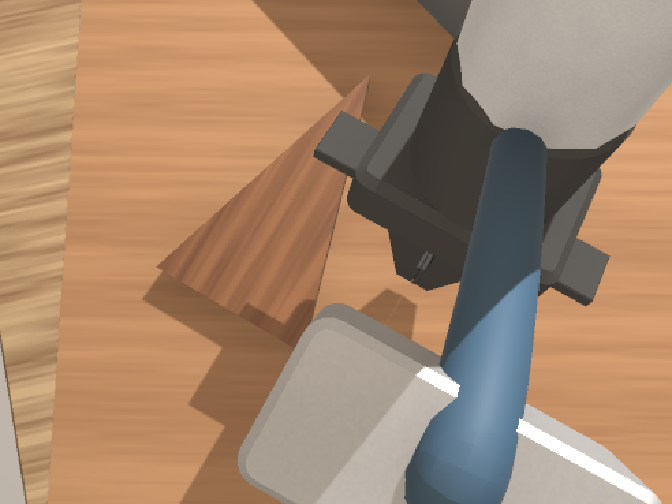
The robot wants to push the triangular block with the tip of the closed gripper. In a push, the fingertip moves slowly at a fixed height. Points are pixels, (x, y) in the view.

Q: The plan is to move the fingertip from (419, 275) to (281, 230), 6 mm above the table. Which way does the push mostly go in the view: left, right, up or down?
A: left

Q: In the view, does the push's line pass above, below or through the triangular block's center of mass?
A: Through it

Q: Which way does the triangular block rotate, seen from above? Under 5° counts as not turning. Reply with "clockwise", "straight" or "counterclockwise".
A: straight
